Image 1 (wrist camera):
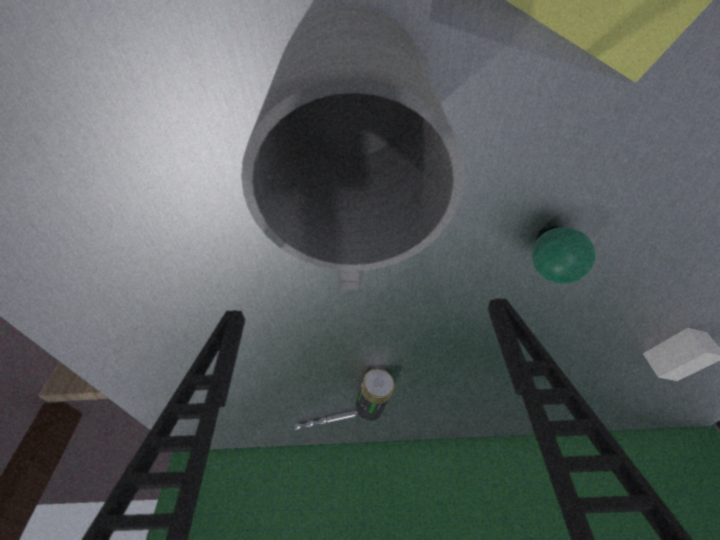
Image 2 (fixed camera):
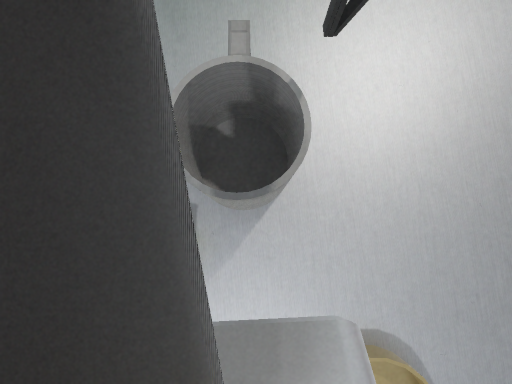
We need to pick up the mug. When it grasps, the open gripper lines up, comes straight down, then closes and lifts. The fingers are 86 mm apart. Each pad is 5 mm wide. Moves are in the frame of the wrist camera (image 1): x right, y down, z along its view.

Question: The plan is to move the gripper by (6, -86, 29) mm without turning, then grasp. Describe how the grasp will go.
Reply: A finger hits the mug on the way in.

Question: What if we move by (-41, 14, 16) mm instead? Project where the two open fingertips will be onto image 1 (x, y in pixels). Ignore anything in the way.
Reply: (153, 344) and (370, 334)

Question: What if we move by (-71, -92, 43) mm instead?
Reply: (122, 108) and (304, 99)

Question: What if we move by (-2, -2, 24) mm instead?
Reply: (258, 301) and (464, 292)

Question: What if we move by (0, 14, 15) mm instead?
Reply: (257, 345) and (475, 335)
